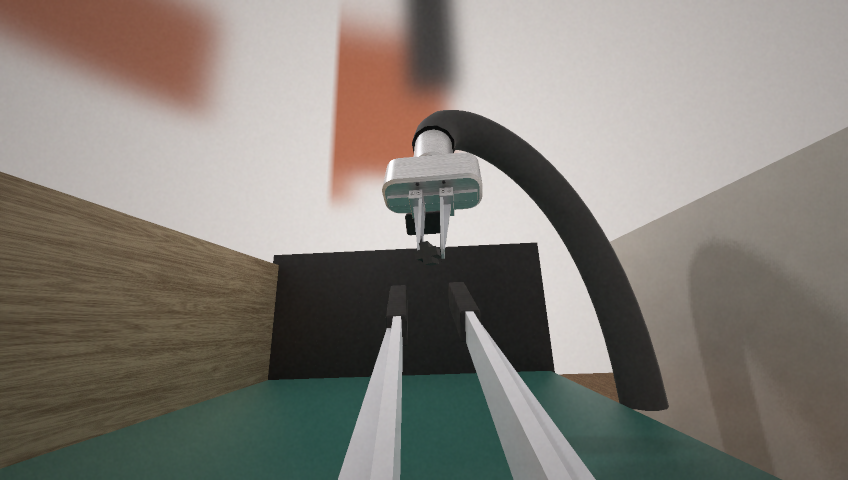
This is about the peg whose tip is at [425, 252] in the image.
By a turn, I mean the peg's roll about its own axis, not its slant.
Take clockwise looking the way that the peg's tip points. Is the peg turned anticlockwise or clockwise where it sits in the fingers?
clockwise
